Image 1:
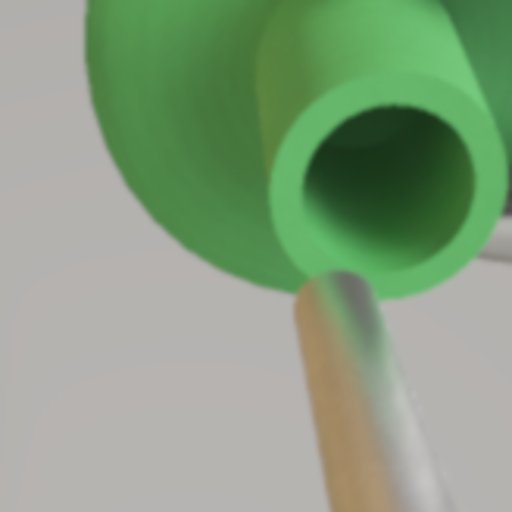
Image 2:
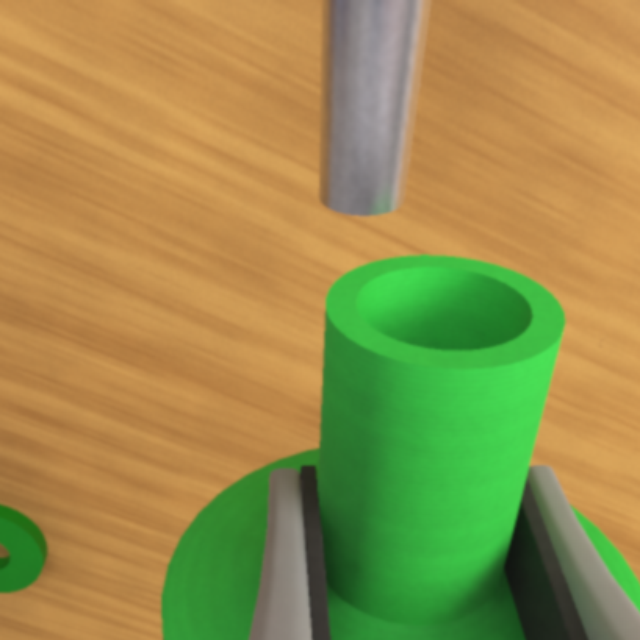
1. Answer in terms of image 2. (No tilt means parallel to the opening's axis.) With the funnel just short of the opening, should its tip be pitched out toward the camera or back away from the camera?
Out toward the camera
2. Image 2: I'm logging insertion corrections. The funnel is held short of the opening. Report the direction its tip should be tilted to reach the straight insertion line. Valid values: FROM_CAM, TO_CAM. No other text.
TO_CAM
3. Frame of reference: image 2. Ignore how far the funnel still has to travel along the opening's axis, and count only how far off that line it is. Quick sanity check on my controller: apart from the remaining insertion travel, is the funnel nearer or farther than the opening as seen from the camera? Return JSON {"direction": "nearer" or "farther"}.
{"direction": "farther"}
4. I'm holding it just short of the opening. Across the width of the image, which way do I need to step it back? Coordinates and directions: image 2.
To the right.
